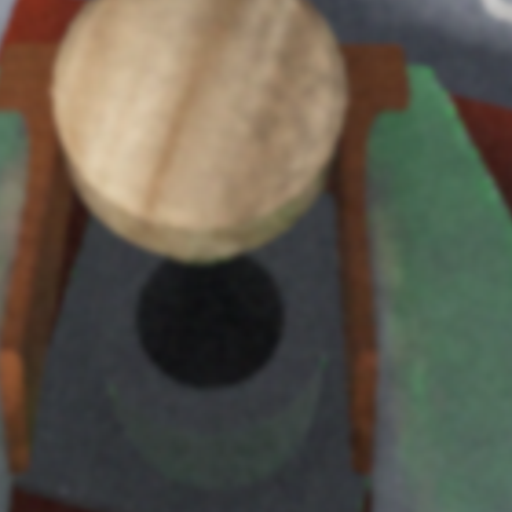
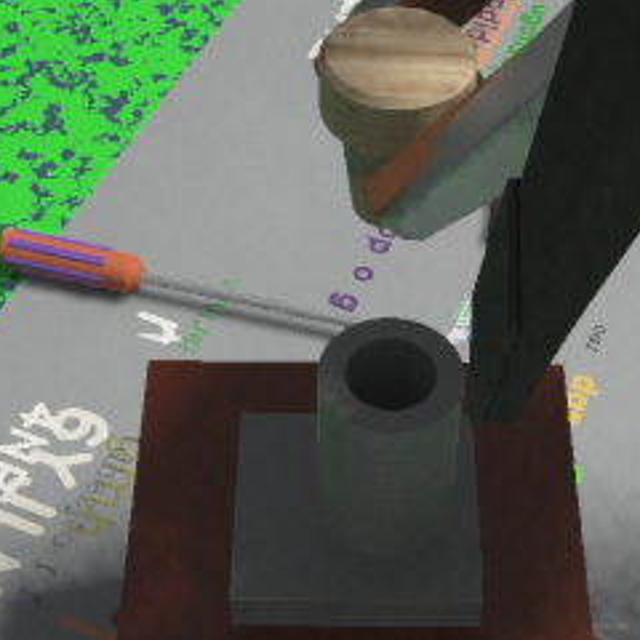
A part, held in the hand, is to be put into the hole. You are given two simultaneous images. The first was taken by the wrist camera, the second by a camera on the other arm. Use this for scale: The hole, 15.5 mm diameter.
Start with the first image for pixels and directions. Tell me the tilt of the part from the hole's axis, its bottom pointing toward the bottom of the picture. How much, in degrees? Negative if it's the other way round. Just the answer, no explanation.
0
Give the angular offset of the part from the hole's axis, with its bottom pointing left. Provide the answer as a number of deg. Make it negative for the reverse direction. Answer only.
+2
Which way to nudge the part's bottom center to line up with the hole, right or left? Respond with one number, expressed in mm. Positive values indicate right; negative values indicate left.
0
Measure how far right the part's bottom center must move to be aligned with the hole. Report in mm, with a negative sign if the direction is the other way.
0
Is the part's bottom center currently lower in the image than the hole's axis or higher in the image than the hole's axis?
Higher
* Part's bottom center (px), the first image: [199, 192]
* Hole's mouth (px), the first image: [210, 316]
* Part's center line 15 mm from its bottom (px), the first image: [199, 133]
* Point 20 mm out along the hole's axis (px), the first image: [205, 266]
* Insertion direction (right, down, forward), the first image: [0.00, 0.36, 0.93]
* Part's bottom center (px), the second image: [393, 200]
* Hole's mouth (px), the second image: [391, 373]
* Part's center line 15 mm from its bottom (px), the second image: [396, 117]
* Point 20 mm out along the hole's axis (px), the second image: [394, 292]
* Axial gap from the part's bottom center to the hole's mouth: 40 mm
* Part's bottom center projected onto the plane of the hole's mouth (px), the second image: [385, 374]
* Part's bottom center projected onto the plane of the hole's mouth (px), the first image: [210, 307]
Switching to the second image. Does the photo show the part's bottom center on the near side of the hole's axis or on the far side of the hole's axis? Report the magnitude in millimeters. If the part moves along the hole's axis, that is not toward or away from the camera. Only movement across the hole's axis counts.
0 mm
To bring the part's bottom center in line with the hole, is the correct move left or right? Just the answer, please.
Right
